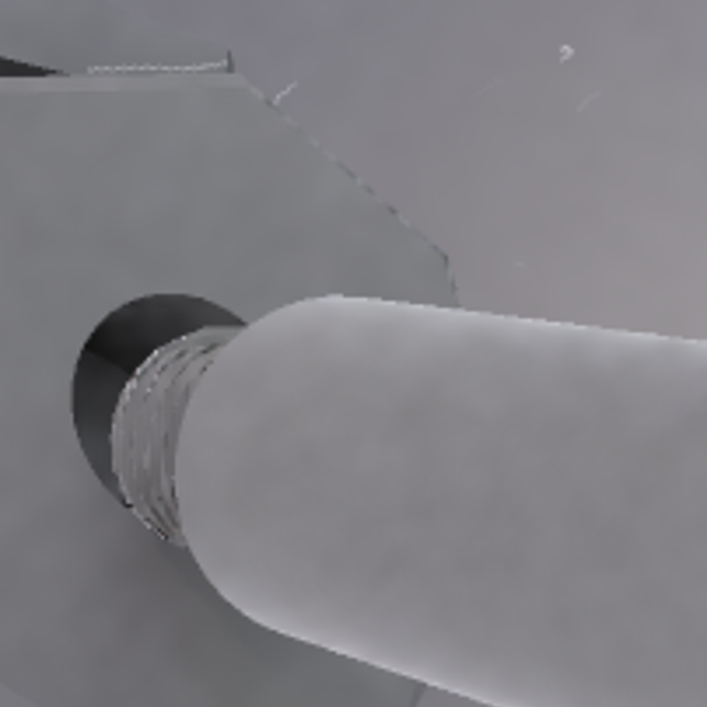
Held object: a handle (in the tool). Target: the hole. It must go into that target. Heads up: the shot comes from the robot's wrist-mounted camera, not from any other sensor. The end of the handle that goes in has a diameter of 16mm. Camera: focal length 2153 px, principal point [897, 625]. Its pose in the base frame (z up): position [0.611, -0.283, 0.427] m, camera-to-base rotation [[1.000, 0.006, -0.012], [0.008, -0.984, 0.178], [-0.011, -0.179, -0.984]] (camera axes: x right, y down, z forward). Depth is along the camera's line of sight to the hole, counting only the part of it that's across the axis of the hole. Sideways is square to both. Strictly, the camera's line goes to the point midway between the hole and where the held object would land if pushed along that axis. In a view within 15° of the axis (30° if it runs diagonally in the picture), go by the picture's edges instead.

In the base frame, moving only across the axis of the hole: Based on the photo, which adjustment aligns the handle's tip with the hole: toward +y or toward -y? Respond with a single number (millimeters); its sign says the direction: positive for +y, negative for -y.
2.7

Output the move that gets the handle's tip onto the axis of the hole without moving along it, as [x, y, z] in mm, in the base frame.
[-0.2, 2.7, 0.2]

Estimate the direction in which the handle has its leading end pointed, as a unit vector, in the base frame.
[-0.67, 0.29, -0.69]

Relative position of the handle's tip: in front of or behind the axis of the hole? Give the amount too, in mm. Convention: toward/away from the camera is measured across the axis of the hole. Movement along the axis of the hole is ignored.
1.0 mm in front

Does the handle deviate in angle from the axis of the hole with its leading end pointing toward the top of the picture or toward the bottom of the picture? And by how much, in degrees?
13 degrees up

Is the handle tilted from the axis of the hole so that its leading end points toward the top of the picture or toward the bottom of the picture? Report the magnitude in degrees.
13 degrees up

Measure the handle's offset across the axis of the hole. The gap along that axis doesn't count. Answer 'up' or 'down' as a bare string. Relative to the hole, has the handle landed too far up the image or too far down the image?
down

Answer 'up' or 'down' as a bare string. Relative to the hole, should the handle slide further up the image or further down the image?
up

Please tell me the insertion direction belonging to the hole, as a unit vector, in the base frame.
[-0.73, 0.00, -0.68]

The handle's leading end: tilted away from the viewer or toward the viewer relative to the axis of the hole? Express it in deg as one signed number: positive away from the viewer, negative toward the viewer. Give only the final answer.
11

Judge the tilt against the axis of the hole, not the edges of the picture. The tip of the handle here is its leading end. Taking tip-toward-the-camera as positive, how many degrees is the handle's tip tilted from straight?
-11 degrees
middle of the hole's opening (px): [189, 413]
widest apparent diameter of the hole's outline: 250 px
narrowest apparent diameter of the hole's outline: 214 px
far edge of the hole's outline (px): [287, 379]
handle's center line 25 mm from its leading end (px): [396, 483]
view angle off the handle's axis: 25 degrees
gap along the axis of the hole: 3.9 mm
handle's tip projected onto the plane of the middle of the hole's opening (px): [190, 451]
